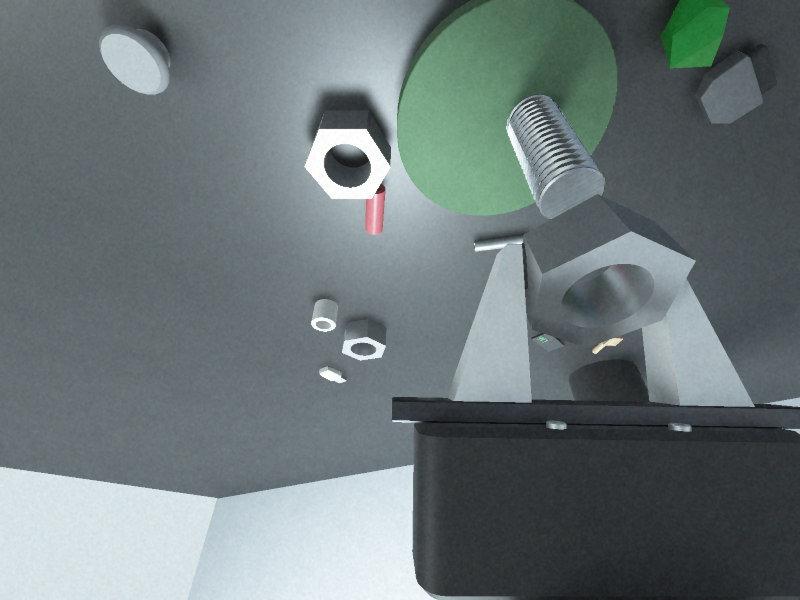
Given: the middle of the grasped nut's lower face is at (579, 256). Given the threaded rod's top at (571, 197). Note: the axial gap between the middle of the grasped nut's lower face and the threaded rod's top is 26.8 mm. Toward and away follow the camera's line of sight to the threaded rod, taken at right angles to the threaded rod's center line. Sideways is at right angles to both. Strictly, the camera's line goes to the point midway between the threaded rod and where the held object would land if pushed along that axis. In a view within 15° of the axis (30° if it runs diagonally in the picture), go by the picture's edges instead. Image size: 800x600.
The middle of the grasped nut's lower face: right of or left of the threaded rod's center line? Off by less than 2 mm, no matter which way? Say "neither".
left
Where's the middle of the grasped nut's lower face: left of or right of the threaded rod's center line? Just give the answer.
left
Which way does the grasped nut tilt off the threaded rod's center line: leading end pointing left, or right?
left
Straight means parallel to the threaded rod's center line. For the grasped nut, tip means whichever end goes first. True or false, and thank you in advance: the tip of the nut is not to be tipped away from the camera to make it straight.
True
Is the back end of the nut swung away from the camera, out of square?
No
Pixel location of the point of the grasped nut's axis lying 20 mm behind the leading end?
(605, 297)
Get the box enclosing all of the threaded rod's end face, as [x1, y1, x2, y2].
[540, 170, 604, 220]
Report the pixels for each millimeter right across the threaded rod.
3.1
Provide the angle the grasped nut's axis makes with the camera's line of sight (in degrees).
43°
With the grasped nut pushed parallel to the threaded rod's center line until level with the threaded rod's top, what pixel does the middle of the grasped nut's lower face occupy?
(556, 206)
